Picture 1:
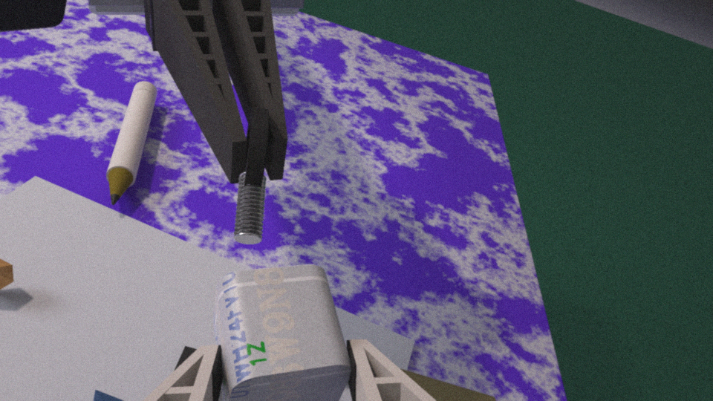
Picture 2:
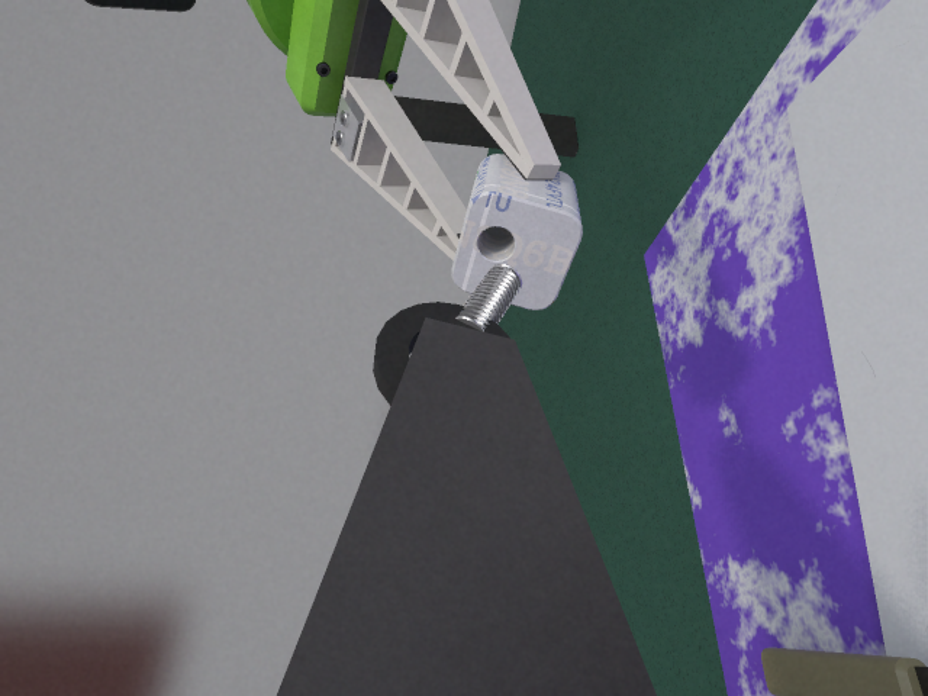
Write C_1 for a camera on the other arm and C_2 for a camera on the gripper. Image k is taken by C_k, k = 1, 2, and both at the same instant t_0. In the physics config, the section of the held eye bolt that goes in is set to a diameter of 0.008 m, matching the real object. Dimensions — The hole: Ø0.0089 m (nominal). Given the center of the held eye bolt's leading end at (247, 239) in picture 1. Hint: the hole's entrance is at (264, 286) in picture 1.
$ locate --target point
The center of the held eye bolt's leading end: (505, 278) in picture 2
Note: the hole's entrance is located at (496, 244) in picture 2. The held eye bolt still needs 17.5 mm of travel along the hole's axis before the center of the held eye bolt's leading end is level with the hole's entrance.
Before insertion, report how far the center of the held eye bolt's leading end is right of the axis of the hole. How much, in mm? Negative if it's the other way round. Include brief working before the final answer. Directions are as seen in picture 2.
Leading end at (505, 278), hole at (496, 244)
Gap along the axis ≈ 17.5 mm
Pushed straight in, it lands at (509, 242)
Its miss has a component of 12.6 px right
Scale that way ≈ 4.2 px/mm
Offset = 12.6 / 4.2 = 3.0 mm
So: 3.0
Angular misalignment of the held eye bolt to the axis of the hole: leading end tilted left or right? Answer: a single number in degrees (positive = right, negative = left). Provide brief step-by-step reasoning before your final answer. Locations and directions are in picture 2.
Leading end at (505, 278)
10 mm back along its center line: (486, 305)
If it were straight, that would be at (503, 303)
The difference has a component of 16.6 px left
At about 5.04 px/mm, that's 16.6 / 5.04 = 3.3 mm
Its tail end leans asin(3.3 / 10) = 19° that way, so its leading end points right
So: 19
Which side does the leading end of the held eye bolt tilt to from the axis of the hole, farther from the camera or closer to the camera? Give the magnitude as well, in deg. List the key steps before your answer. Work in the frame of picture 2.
Leading end at (505, 278)
10 mm back along its center line: (486, 305)
If it were straight, that would be at (503, 303)
The difference has a component of 5.4 px farther from the camera
At about 4.28 px/mm, that's 5.4 / 4.28 = 1.3 mm
Its tail end leans asin(1.3 / 10) = 7° that way, so its leading end points closer to the camera
So: 7 degrees closer
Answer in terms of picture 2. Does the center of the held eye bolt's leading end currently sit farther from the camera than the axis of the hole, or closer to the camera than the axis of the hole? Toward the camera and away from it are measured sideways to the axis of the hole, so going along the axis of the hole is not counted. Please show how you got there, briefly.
Picture 2: leading end at (505, 278), hole at (496, 244)
Picture 1: leading end at (247, 239), hole at (264, 286)
Let g be the gap along the axis, d the offset away from picture 2's camera, and s the offset to the right in picture 2
s ≈ 3.0 mm
In picture 2 it looks 6.8 mm out along the axis: 0.44 g + 0.9 d - 0.02 s = 6.8
In picture 1 it looks 13.5 mm out along the axis: 0.85 g - 0.21 d - 0.49 s = 13.5
Solving: g = 17.4 mm, d = -0.9 mm
So: closer
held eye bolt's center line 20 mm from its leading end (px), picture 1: (253, 175)
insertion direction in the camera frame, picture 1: [0.26, 0.75, -0.61]
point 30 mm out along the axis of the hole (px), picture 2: (487, 312)
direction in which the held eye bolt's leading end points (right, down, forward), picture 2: [0.43, -0.63, 0.65]
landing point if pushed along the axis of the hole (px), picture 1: (258, 293)
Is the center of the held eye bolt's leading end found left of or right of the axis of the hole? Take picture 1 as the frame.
left
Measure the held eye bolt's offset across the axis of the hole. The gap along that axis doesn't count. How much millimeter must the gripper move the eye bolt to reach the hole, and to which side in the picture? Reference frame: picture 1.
1.9 mm to the right
